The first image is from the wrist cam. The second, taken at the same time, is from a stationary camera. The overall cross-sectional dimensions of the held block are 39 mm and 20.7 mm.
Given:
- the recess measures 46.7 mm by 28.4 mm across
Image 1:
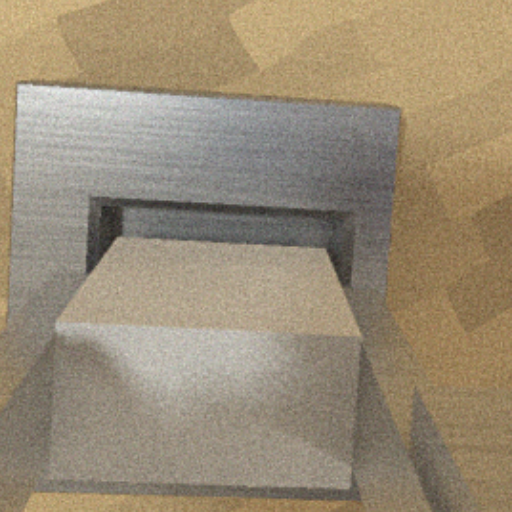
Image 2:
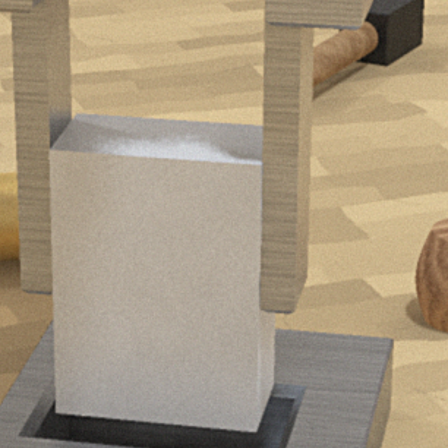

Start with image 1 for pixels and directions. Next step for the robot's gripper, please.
It's lined up and straight, so slide it straight in.
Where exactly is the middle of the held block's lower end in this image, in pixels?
(219, 296)
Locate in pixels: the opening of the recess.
(219, 287)
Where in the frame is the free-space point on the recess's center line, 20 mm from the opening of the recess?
(216, 318)
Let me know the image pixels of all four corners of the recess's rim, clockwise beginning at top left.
(99, 207), (345, 221), (334, 364), (92, 353)
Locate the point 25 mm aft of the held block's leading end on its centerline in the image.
(214, 337)
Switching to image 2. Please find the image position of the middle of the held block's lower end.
(166, 398)
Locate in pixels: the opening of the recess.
(165, 410)
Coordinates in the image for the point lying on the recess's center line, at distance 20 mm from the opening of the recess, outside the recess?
(165, 317)
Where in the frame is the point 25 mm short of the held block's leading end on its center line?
(166, 280)
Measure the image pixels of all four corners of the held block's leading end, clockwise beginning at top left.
(81, 366), (273, 384), (256, 432), (55, 413)
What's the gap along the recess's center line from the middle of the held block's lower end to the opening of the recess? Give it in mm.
2.0 mm
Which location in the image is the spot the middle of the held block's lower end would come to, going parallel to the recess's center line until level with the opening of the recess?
(166, 407)
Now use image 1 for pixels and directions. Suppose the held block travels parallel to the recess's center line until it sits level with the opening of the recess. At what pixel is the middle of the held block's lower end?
(219, 293)
